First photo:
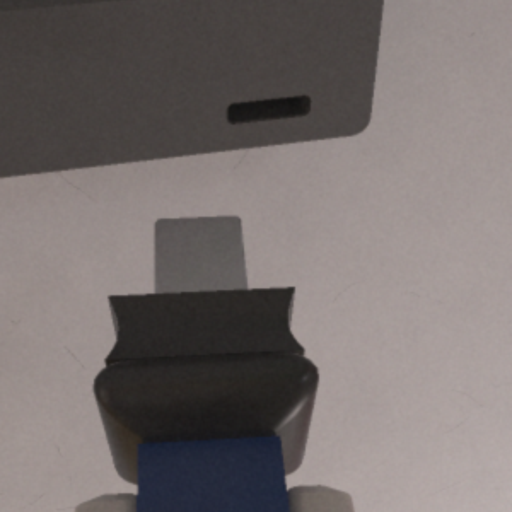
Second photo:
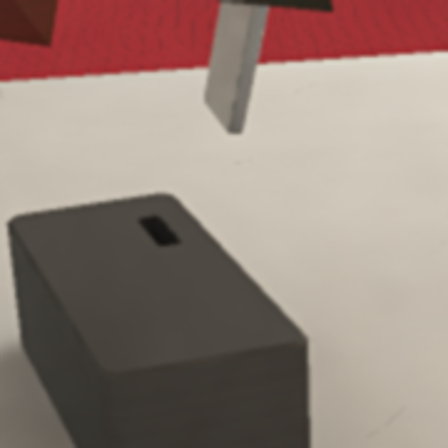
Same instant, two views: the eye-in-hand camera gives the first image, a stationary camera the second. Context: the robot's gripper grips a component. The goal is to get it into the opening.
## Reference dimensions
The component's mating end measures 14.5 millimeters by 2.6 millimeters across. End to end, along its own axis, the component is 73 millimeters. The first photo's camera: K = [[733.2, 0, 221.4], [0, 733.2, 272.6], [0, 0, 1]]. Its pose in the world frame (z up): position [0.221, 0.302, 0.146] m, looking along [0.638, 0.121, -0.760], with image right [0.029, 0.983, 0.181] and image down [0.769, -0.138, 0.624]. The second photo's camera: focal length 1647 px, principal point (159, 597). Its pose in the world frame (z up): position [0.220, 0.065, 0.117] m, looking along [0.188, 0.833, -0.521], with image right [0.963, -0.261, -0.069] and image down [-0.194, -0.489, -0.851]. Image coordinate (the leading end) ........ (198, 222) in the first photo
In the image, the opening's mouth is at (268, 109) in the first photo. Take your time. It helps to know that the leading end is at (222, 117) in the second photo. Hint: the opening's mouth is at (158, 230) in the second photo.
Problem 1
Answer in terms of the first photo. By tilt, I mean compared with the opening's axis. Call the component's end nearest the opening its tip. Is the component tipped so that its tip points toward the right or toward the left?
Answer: Its tip points toward the right.
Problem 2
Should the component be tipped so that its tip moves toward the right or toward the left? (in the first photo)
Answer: Its tip should move toward the left.
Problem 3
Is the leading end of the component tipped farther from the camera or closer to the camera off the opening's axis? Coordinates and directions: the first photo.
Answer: Closer
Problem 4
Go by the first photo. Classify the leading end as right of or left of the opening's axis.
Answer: Left
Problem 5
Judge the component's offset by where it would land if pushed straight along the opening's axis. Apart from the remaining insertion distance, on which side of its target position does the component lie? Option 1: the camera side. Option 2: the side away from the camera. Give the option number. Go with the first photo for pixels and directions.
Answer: 2
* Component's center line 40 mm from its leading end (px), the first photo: (209, 443)
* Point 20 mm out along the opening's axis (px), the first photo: (296, 164)
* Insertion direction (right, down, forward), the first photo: [-0.18, -0.62, 0.76]
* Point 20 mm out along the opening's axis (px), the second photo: (150, 113)
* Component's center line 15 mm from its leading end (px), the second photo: (241, 21)
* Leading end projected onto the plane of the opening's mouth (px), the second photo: (229, 256)
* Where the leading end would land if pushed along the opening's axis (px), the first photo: (179, 154)
